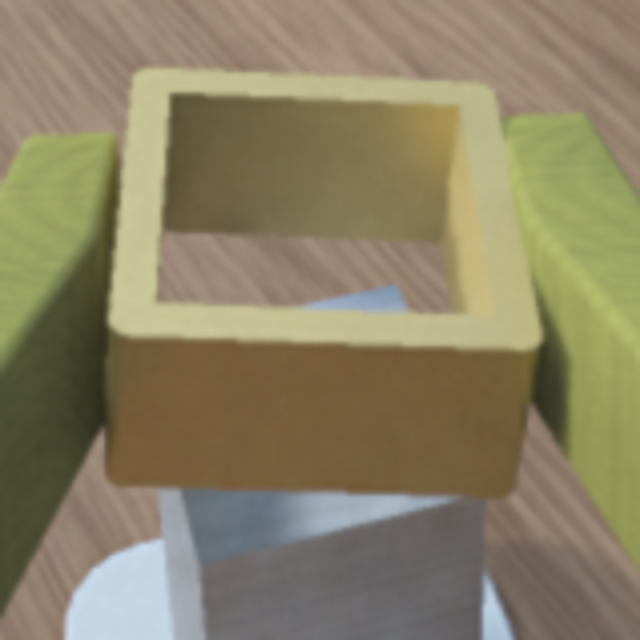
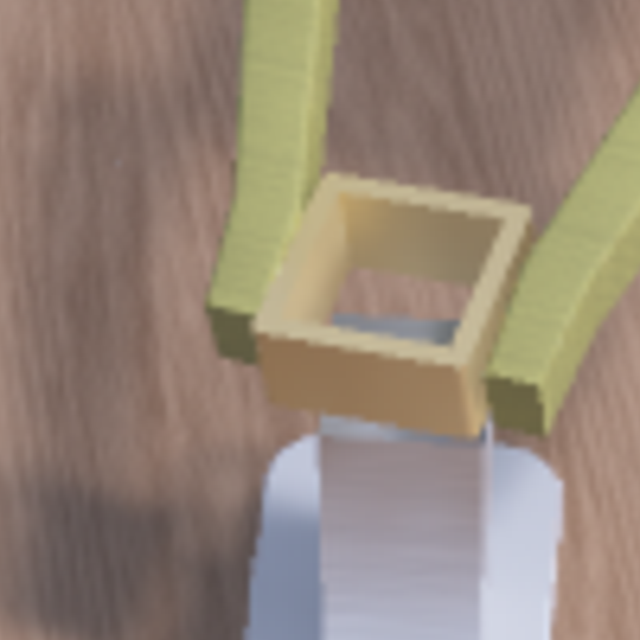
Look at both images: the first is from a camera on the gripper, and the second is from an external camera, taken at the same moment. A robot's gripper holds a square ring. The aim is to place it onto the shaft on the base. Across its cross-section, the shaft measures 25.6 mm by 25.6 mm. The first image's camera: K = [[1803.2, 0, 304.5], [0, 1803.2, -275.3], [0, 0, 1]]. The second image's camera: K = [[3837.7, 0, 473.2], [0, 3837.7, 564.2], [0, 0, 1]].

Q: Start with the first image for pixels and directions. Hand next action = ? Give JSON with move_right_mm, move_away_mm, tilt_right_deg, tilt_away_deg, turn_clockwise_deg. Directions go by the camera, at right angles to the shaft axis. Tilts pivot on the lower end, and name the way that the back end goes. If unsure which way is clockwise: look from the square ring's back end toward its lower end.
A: {"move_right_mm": -0.3, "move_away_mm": -0.4, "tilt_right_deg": -6, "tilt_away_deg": -2, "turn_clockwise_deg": -14}
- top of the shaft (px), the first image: (305, 412)
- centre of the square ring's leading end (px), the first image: (306, 340)
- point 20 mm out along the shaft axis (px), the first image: (298, 248)
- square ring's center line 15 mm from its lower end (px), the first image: (318, 209)
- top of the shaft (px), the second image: (407, 378)
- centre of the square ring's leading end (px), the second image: (405, 342)
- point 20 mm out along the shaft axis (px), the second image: (407, 290)
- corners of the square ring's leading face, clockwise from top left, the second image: (337, 247), (543, 281), (476, 442), (264, 404)
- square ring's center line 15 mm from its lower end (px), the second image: (394, 274)
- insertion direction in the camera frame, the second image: [-0.01, 0.63, 0.77]
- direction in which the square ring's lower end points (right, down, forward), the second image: [0.10, 0.63, 0.77]
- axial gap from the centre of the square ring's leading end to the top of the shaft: 9 mm
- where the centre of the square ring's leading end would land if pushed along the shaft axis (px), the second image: (405, 380)
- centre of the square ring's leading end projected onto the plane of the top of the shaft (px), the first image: (309, 409)
